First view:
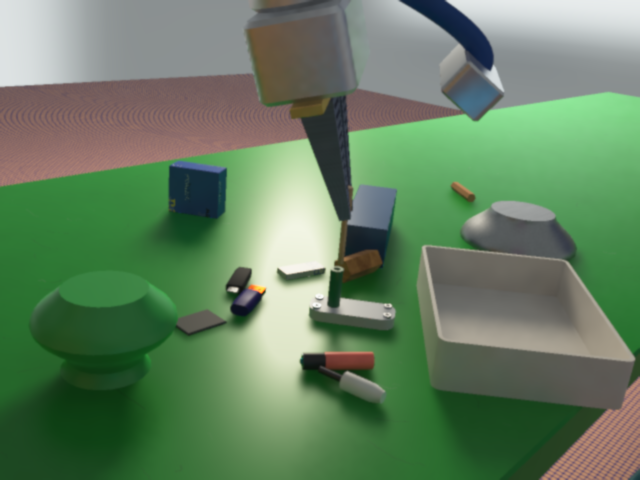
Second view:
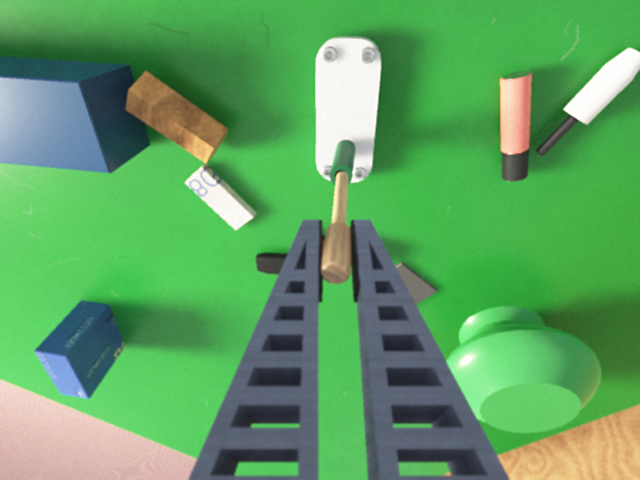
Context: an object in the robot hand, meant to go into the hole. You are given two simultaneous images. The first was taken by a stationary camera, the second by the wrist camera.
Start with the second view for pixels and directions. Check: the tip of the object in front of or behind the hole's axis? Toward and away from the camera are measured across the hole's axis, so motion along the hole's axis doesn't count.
in front
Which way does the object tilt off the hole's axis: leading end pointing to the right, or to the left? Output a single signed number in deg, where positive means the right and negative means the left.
-2.4
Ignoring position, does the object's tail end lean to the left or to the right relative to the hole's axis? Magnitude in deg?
right, 2.4°
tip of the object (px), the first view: (340, 263)
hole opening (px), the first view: (337, 268)
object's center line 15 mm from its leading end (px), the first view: (342, 243)
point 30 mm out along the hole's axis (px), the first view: (341, 228)
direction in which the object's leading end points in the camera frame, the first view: [-0.08, 0.92, 0.38]
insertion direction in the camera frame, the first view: [-0.08, 0.94, 0.34]
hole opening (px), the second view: (341, 175)
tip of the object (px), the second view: (342, 176)
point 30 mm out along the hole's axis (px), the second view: (333, 216)
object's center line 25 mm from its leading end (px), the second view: (340, 211)
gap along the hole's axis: 5 mm
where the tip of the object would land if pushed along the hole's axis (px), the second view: (343, 171)
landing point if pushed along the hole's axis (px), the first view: (339, 269)
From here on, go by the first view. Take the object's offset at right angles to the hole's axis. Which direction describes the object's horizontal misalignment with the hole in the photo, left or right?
Right
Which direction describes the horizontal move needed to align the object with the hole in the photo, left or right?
Left
